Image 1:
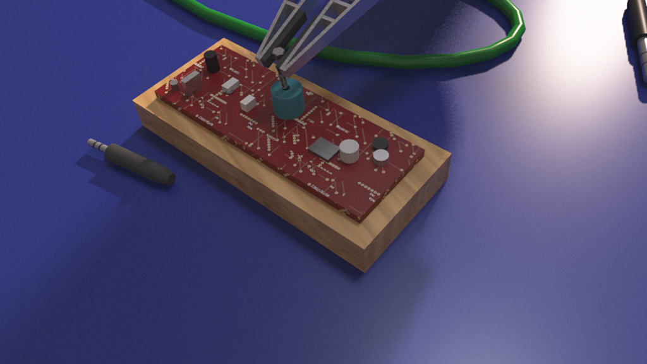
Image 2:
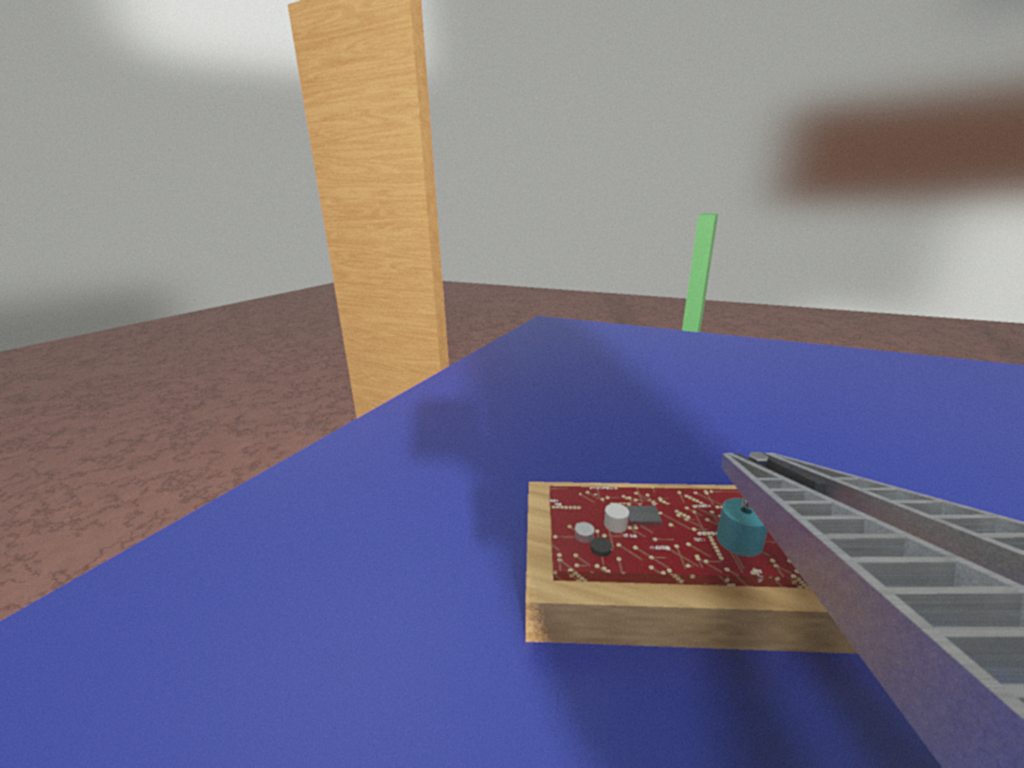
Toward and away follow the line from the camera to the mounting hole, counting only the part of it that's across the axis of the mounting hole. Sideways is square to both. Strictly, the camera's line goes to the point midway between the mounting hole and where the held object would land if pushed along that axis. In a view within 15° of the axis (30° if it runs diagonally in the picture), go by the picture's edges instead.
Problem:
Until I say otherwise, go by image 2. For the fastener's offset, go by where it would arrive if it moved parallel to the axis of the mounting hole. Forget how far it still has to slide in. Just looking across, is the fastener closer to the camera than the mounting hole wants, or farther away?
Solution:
farther away
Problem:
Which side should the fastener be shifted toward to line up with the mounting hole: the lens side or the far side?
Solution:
the lens side
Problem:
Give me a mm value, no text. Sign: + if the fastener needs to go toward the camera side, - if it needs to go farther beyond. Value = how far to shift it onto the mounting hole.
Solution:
1
